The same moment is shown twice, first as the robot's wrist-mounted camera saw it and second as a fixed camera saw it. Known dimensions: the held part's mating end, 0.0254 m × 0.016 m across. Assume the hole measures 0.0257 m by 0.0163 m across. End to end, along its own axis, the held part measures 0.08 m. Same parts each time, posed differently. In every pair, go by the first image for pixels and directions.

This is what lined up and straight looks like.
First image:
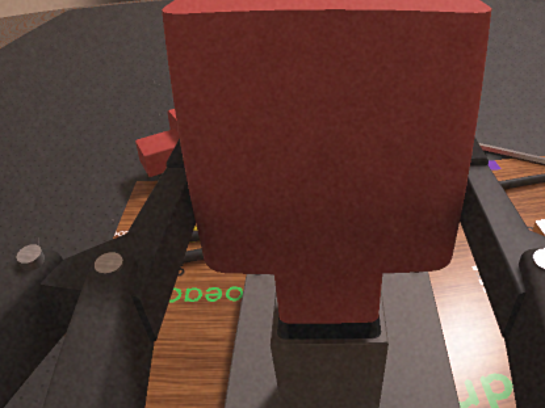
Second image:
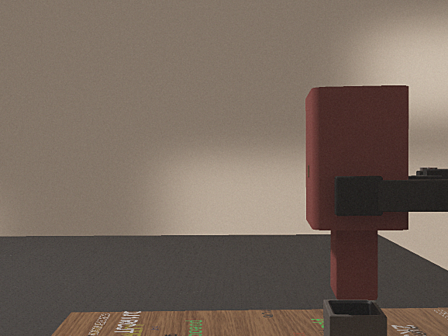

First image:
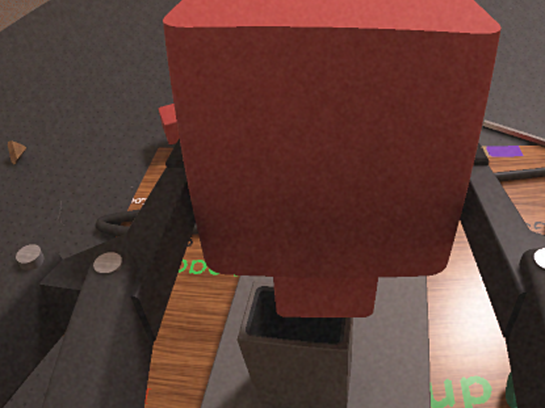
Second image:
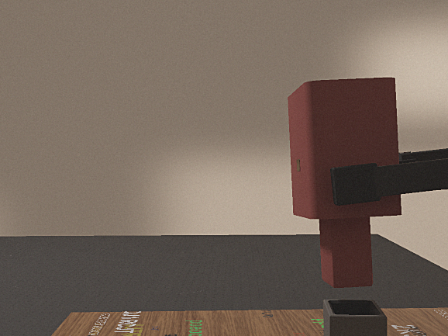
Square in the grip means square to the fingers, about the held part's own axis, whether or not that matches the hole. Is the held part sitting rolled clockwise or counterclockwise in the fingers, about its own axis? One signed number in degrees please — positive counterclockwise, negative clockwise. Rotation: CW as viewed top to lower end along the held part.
0.1
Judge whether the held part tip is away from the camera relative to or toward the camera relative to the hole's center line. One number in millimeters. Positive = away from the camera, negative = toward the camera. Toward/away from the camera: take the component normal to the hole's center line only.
0
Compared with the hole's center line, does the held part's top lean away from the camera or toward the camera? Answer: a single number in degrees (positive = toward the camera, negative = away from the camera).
-1.9
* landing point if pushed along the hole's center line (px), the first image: x=325, y=311
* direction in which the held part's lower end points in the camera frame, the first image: [-0.04, 0.86, 0.51]
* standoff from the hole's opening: 8 mm

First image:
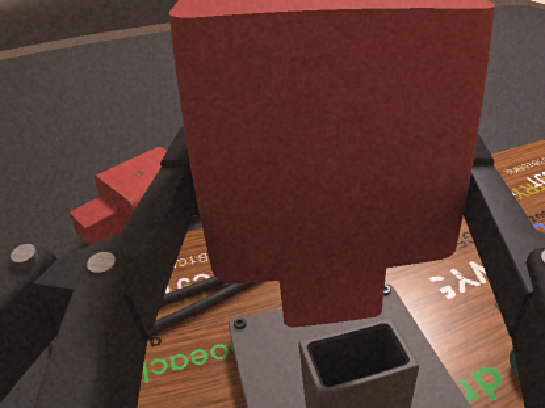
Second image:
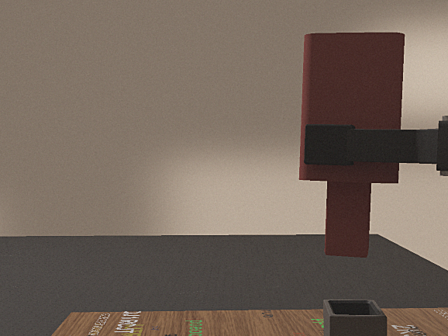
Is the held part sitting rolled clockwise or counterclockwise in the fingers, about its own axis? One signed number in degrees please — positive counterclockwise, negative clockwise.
8.5
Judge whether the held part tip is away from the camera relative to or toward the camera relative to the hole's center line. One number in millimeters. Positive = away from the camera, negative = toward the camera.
1
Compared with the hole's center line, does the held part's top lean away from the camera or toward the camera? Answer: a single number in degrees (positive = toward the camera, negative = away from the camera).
2.3
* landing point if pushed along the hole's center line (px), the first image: x=330, y=352
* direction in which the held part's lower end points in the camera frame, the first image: [-0.01, 0.89, 0.46]
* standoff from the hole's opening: 23 mm

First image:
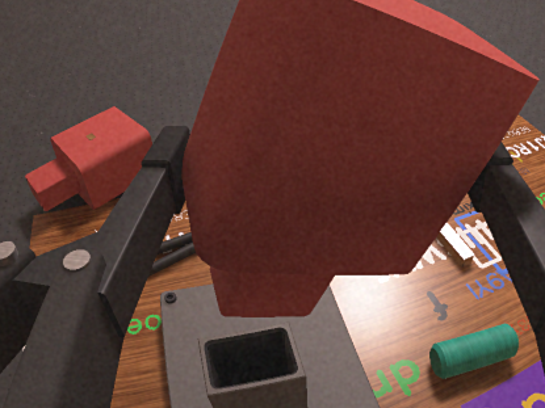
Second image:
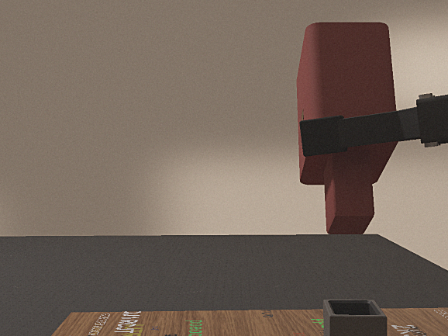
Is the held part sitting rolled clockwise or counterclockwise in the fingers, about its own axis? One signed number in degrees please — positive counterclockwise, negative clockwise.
21.7
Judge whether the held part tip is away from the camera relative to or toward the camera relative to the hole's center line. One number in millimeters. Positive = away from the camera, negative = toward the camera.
1
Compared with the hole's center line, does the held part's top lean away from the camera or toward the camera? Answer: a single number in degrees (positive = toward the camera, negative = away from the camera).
-1.6
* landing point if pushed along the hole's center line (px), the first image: x=268, y=352
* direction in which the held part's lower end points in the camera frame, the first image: [-0.42, 0.82, 0.38]
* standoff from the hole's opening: 32 mm

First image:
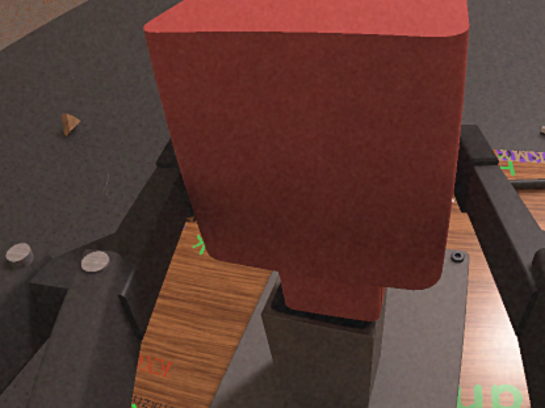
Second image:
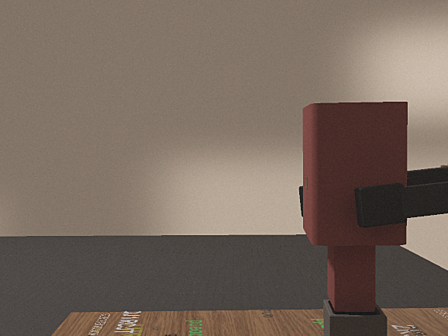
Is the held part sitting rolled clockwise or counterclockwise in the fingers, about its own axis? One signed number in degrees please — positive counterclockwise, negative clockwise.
-14.3
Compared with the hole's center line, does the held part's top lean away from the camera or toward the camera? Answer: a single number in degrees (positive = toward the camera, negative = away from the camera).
-0.6
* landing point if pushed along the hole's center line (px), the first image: x=337, y=295
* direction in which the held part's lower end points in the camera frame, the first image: [0.05, 0.85, 0.53]
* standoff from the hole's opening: 1 mm
